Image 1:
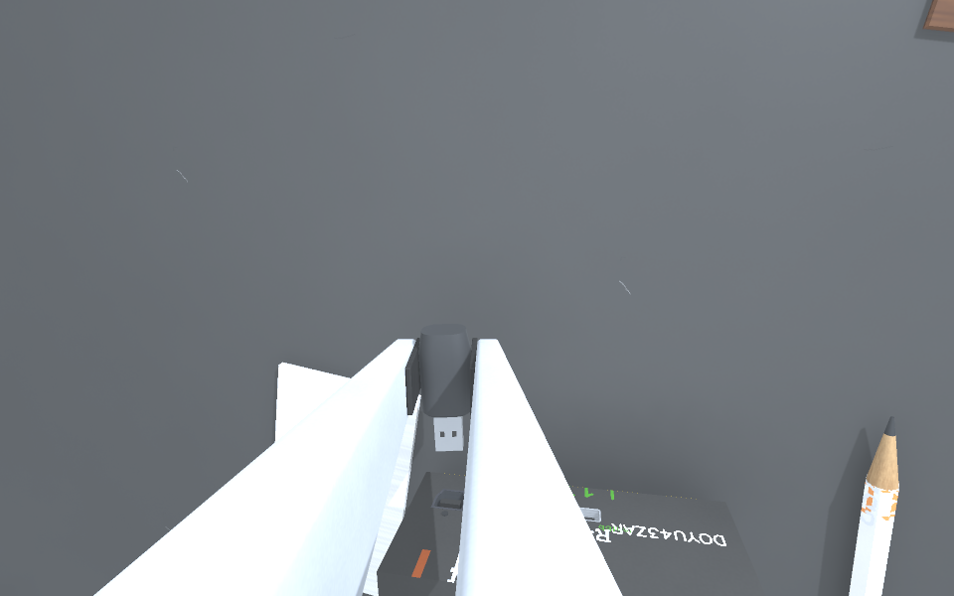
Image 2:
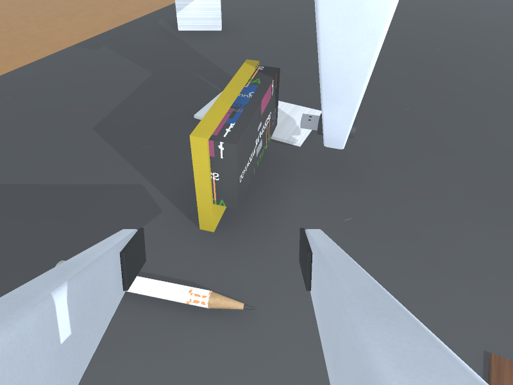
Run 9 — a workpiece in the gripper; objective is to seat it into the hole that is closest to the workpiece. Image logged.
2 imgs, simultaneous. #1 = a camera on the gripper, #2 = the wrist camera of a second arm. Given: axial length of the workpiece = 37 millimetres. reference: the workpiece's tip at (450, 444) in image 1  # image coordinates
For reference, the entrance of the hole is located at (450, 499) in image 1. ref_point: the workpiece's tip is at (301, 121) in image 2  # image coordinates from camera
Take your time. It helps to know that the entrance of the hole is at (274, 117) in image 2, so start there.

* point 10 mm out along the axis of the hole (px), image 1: (449, 471)
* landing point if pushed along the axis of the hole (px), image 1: (452, 500)
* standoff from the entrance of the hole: 19.4 mm

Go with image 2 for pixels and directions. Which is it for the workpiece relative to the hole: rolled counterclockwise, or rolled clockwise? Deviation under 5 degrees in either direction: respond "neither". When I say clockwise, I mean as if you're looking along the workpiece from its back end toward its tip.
counterclockwise
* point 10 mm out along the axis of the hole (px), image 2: (288, 119)
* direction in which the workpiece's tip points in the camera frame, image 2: [-0.97, -0.17, 0.18]
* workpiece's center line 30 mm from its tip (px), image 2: (345, 127)
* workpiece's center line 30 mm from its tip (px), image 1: (444, 351)
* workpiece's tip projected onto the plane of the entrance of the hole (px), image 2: (273, 117)

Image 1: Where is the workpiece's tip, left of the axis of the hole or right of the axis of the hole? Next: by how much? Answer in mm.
right, 0.5 mm
